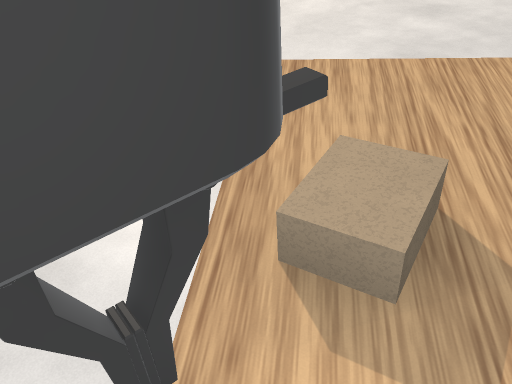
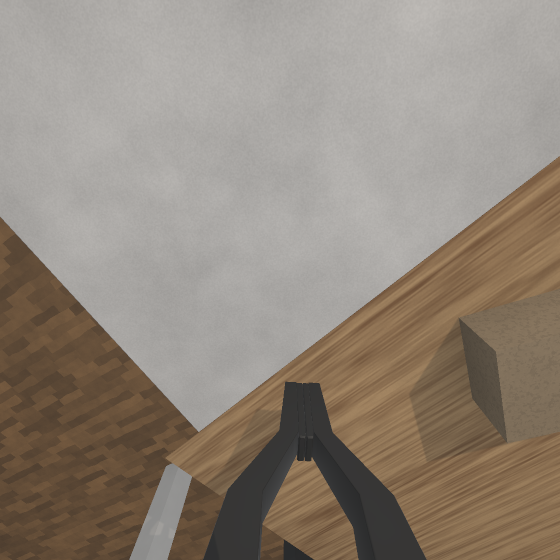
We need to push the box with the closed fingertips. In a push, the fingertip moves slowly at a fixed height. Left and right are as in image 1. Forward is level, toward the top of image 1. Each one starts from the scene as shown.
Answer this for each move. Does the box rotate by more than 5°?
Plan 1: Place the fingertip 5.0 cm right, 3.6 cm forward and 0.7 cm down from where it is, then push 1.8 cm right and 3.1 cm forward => No.
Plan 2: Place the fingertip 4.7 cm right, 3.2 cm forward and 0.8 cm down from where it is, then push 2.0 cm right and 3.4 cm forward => No.
